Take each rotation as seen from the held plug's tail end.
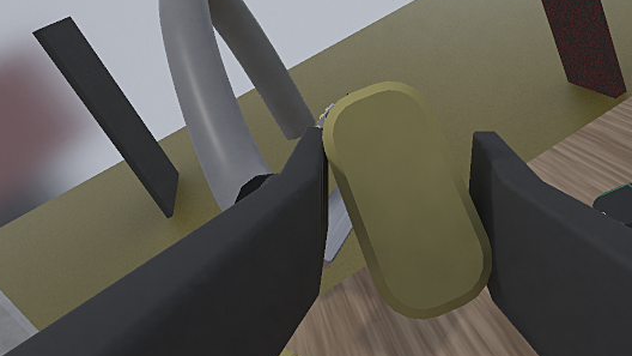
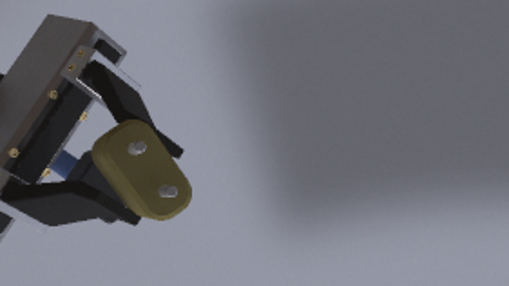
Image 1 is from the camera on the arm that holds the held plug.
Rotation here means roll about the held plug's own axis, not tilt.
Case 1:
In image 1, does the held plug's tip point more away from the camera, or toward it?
away

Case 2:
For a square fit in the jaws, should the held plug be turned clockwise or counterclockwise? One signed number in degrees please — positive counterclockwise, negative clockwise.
-23

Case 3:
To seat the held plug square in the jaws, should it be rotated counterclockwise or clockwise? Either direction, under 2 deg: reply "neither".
clockwise
